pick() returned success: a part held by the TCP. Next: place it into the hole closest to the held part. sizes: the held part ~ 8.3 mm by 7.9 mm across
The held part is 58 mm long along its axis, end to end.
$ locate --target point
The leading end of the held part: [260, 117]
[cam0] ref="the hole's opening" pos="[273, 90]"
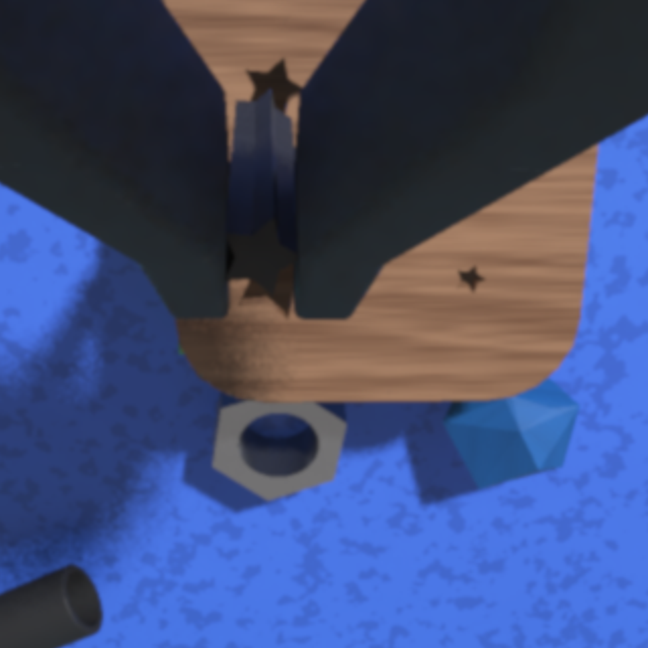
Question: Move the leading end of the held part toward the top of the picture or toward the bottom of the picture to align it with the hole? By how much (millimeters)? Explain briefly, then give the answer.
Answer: Tip at [260, 117], hole at [273, 90]
Gap along the axis ≈ 22.3 mm
Pushed straight in, it lands at [261, 83]
Its miss has a component of 6.5 px toward the top of the picture
Scale that way ≈ 6.3 px/mm
Offset = 6.5 / 6.3 = 1.0 mm
Final answer: down, 1.0 mm

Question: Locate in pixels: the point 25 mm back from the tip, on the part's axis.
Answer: [260, 166]

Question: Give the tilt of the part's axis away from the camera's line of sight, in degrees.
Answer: 14 degrees

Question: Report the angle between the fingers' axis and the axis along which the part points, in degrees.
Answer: 37 degrees

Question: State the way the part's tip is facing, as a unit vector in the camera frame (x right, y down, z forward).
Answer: [-0.01, -0.42, 0.91]

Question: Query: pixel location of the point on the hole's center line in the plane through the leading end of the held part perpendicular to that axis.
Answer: [274, 124]
